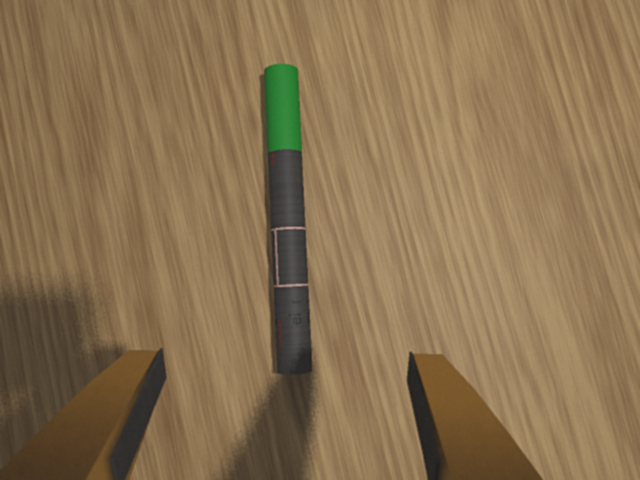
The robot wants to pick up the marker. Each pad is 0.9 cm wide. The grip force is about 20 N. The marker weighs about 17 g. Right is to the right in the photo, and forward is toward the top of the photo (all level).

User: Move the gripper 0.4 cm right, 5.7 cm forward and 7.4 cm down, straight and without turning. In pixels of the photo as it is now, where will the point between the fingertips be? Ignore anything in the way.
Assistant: [307, 193]

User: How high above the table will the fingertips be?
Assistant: 3.9 cm

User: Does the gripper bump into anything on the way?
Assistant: No.

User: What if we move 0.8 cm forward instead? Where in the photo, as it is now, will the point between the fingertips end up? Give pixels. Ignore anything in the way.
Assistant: [286, 333]

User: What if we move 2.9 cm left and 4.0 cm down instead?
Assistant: [207, 346]

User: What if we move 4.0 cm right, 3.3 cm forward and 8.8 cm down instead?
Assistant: [392, 255]

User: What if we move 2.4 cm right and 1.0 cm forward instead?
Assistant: [379, 323]

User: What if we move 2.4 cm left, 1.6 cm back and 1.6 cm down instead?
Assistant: [205, 412]

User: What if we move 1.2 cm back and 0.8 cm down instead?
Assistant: [287, 406]

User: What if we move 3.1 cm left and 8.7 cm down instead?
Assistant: [225, 334]
